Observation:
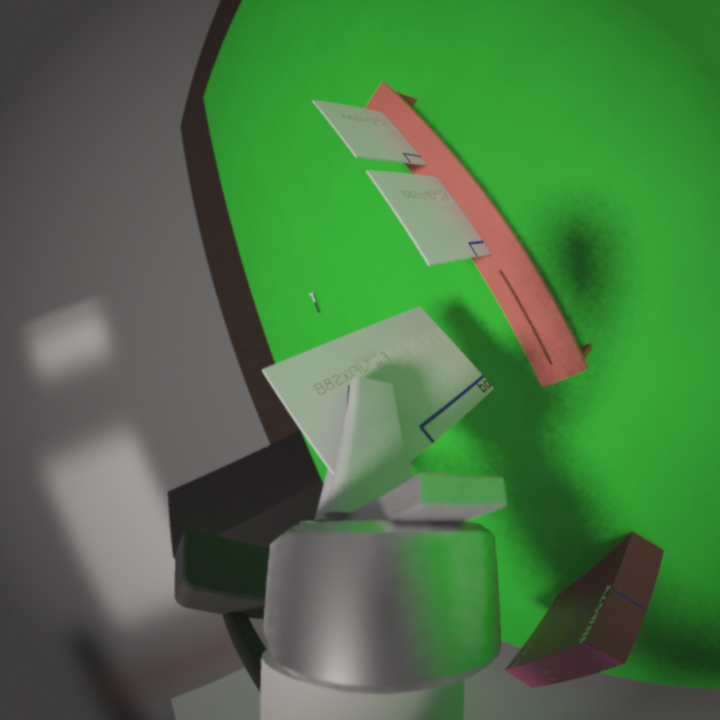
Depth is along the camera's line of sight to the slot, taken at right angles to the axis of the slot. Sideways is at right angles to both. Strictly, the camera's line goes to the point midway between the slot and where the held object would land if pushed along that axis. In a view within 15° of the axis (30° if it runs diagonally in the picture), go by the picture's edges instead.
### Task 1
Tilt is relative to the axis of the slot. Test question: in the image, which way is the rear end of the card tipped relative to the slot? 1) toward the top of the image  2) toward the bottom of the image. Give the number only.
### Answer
2
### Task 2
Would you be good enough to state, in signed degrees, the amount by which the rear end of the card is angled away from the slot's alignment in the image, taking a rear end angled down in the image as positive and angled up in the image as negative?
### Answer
+2°
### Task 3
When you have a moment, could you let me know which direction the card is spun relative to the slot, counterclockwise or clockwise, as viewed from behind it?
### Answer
Counterclockwise
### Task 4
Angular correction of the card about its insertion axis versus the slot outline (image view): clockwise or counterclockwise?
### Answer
clockwise
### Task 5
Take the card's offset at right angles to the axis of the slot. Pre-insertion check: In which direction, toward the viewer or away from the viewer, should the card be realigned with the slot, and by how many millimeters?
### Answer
Toward the viewer, 24.5 mm
